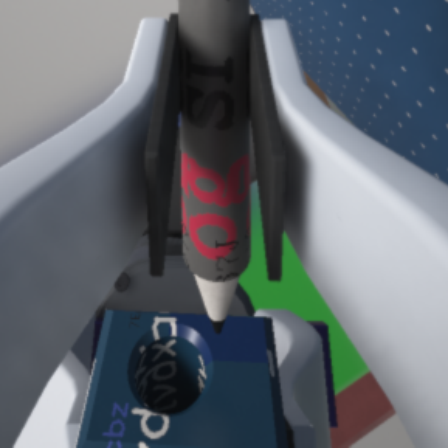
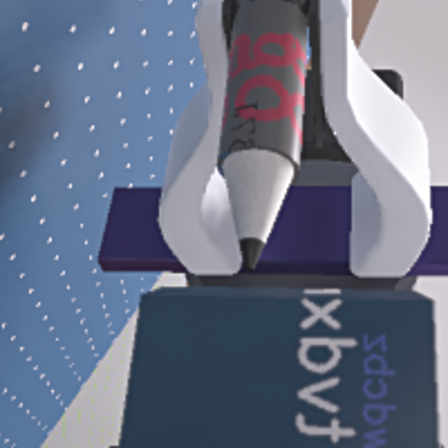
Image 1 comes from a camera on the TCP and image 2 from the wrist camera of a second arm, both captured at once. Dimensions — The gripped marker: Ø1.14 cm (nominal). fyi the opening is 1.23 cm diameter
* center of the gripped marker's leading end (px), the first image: (217, 330)
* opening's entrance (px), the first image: (170, 365)
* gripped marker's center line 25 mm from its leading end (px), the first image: (216, 196)
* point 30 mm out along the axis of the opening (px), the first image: (167, 205)
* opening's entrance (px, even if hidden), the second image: (311, 317)
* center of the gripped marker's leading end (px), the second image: (249, 269)
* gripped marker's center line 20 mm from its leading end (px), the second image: (260, 139)
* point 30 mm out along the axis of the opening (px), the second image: (319, 119)
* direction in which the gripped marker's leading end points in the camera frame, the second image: [-0.08, 0.91, -0.40]
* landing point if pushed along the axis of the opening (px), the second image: (245, 312)
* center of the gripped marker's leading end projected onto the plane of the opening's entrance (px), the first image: (218, 361)
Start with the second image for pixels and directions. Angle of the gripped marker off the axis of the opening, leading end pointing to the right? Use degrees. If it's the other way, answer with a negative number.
0
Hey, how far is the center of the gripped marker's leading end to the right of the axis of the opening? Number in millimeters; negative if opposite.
-8
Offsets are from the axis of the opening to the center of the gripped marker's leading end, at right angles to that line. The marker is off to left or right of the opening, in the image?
Left
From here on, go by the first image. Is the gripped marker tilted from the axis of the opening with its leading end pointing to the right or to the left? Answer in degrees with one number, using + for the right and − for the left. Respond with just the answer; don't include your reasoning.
0
